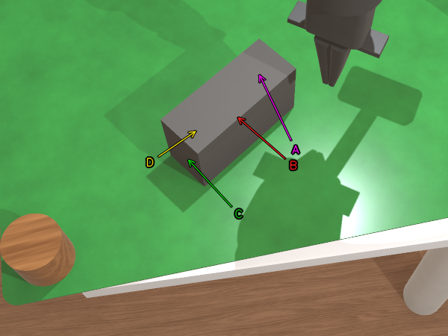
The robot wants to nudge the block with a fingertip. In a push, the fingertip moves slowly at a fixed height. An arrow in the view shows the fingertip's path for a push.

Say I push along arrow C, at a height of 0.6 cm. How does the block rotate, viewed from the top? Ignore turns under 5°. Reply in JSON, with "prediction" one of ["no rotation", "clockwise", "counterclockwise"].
{"prediction": "clockwise"}
